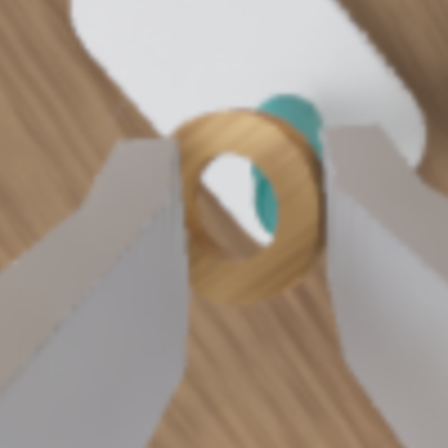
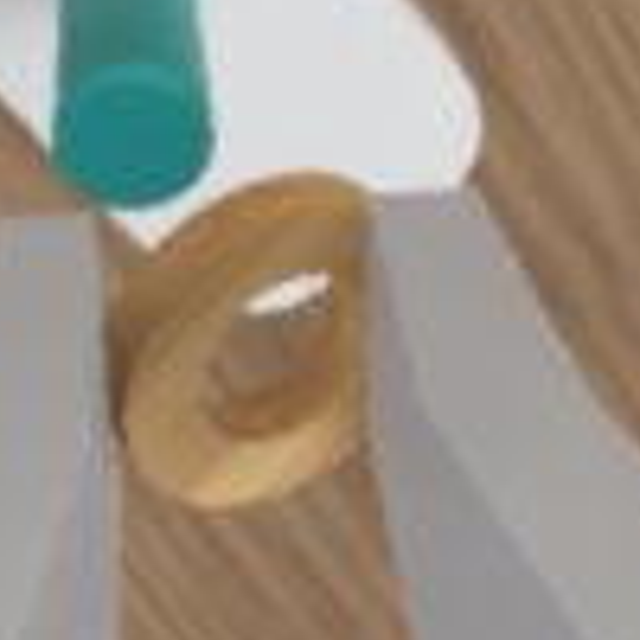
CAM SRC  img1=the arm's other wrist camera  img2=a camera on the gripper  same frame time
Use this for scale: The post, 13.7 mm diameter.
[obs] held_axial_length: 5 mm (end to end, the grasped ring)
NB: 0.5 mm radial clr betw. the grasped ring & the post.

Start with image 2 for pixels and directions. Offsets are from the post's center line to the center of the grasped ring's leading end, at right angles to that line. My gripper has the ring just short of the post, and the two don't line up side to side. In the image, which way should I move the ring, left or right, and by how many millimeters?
Left, 7.9 mm
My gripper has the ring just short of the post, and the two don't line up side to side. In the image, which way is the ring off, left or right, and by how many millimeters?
Right, 7.9 mm
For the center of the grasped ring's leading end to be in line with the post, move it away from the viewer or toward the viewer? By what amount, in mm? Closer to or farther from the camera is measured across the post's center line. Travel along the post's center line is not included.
6.8 mm toward
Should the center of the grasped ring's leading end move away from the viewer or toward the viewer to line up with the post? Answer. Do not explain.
Toward
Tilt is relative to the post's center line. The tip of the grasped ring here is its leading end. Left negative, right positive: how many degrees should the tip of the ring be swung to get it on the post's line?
26°
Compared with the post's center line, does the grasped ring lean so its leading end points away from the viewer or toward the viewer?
Toward
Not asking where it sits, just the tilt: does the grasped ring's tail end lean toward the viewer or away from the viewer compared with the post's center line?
Away
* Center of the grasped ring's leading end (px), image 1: (245, 203)
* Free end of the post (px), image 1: (298, 205)
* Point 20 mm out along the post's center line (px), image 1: (306, 249)
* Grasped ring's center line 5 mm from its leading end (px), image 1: (229, 208)
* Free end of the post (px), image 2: (134, 144)
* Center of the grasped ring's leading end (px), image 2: (250, 319)
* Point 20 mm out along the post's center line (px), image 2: (138, 263)
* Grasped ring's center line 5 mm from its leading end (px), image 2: (285, 359)
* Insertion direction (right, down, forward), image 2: [-0.01, -0.39, 0.92]
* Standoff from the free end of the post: 18.0 mm
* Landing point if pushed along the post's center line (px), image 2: (235, 208)
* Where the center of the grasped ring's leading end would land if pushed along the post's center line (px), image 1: (243, 167)
